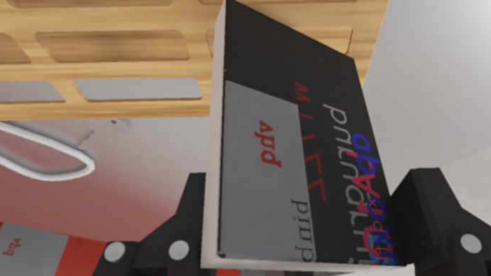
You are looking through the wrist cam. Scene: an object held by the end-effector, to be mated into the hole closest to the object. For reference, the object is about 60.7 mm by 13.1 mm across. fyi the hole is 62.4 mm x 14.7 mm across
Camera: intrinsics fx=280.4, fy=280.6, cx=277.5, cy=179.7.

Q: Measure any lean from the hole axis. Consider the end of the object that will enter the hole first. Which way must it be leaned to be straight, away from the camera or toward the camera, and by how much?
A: Away from the camera, 5°
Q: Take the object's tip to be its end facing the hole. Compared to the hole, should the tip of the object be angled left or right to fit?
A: Right.
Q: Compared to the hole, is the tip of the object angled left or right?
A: Left.
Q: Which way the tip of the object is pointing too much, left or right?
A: It points too much to the left.
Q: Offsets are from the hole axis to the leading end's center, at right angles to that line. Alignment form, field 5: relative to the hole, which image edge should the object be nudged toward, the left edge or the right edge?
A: Left edge
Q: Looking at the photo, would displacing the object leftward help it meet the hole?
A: Yes
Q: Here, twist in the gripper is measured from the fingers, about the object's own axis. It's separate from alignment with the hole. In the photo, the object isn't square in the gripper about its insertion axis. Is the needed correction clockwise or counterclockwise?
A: Counterclockwise
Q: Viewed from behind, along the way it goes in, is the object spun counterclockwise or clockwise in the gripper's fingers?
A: clockwise
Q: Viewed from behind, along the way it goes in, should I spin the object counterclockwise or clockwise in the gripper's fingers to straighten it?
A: counterclockwise
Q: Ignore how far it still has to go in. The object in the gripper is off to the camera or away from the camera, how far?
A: To the camera, 3.5 mm.
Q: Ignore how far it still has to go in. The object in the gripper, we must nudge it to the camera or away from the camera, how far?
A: Away from the camera, 3.5 mm.
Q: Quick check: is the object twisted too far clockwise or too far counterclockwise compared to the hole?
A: clockwise
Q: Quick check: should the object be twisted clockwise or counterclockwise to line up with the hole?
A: counterclockwise
